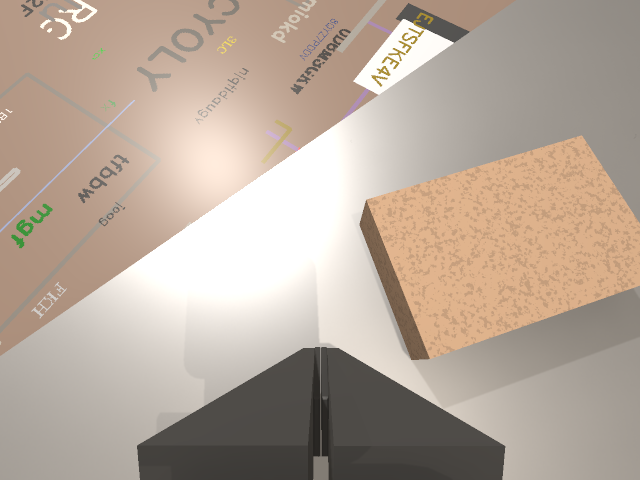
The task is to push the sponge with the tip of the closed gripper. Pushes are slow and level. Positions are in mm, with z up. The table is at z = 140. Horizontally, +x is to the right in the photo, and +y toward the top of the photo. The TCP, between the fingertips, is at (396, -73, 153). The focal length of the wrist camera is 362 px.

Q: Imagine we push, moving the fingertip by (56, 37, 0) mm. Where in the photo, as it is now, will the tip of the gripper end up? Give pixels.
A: (468, 267)

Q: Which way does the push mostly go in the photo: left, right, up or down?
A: right

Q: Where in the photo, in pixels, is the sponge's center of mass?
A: (497, 246)

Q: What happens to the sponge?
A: It slides along with almost no turn.

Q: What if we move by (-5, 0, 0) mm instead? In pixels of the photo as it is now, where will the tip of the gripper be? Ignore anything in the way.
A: (306, 370)

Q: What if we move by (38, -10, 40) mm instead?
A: (483, 418)
